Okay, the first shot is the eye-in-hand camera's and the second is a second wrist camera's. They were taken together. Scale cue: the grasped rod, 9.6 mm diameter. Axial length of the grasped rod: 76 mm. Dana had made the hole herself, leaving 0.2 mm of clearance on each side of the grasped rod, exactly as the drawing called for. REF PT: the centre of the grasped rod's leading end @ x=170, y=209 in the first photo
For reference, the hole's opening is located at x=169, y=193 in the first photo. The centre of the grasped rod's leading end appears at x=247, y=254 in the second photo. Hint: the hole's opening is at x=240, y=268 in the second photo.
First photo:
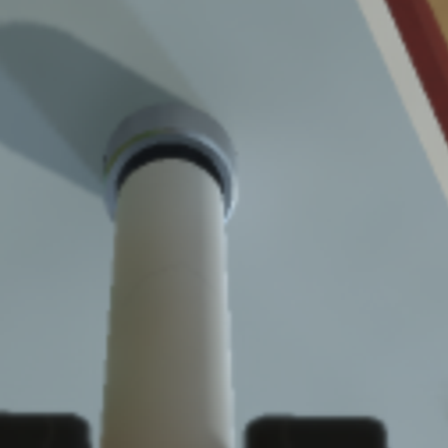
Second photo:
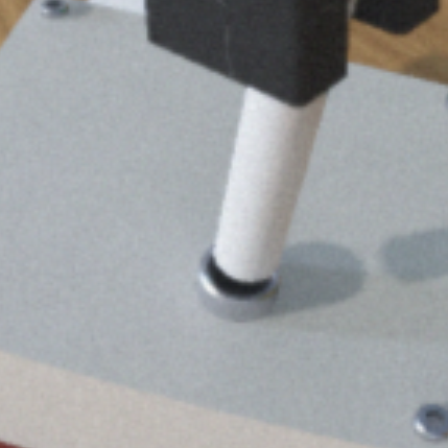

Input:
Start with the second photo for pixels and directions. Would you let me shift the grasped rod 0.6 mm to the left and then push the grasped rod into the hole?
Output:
Yes. It's already straight, so go ahead.
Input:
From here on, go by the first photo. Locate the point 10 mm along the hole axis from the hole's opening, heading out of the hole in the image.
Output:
x=168, y=251
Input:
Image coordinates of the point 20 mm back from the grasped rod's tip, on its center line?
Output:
x=168, y=329
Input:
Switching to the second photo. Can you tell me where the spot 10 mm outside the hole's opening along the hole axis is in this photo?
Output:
x=248, y=225
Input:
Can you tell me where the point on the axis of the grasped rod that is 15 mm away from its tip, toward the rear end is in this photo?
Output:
x=264, y=186
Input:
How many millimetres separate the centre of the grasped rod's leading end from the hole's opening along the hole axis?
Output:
4.2 mm
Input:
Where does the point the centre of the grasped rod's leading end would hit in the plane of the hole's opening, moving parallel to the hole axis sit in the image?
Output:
x=244, y=271
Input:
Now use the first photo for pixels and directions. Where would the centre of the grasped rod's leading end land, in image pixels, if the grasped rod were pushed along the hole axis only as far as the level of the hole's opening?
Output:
x=170, y=185
